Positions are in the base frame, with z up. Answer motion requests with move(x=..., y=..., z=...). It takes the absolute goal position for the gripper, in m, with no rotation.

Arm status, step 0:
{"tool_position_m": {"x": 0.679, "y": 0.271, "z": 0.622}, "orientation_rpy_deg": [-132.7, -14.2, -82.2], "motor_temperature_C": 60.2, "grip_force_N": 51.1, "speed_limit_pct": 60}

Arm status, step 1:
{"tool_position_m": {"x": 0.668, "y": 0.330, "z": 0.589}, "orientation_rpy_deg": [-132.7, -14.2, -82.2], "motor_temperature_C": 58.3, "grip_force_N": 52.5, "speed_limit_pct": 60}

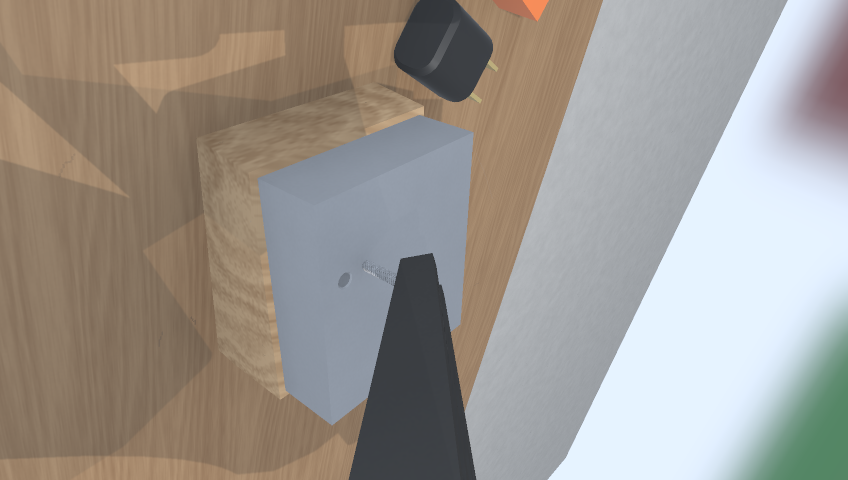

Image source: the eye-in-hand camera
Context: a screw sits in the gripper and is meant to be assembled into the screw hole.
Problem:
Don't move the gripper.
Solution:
move(x=0.668, y=0.330, z=0.589)

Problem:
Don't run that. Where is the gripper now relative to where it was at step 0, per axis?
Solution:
{"x": -0.011, "y": 0.059, "z": -0.033}
